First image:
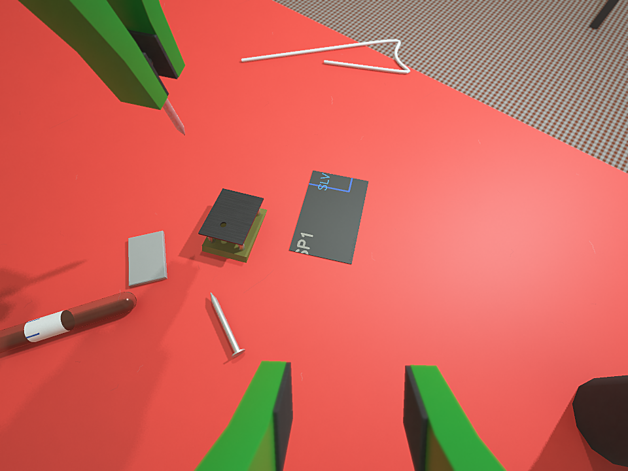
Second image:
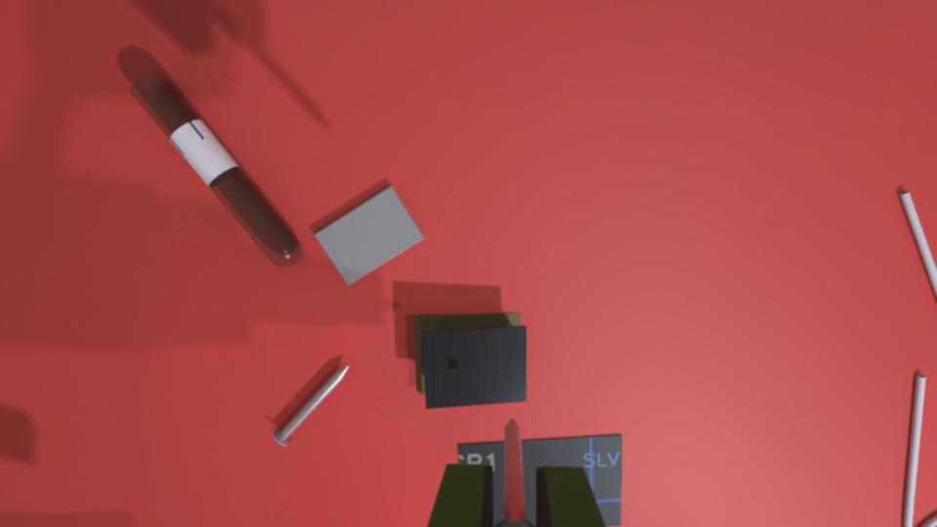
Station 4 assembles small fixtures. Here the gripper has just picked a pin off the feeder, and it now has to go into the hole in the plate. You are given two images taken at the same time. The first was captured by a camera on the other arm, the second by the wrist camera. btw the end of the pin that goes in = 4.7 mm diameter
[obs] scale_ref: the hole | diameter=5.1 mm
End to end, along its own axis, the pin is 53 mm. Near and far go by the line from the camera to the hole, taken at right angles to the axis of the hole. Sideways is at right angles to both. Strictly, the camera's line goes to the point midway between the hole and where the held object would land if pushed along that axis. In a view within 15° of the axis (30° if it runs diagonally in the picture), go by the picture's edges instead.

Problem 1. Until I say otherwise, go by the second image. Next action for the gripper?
Tilt the pin's rear end 10.4° right and 3.2° away from the camera, pivoting on its tip. Shift the pin 14.7 mm left and 9.7 mm away from the camera. Then slide it straight in.
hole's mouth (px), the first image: (223, 224)
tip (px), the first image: (184, 134)
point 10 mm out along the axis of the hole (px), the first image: (220, 217)
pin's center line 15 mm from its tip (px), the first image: (174, 118)
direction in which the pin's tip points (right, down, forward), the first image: [0.03, 0.36, 0.93]
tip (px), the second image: (512, 418)
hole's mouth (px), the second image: (452, 363)
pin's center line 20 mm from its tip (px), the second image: (513, 455)
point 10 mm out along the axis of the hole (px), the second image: (454, 372)
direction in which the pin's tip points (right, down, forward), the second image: [0.08, -0.20, 0.98]
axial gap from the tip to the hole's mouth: 79.4 mm
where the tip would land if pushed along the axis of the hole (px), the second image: (476, 334)
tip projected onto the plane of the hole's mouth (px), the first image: (214, 209)
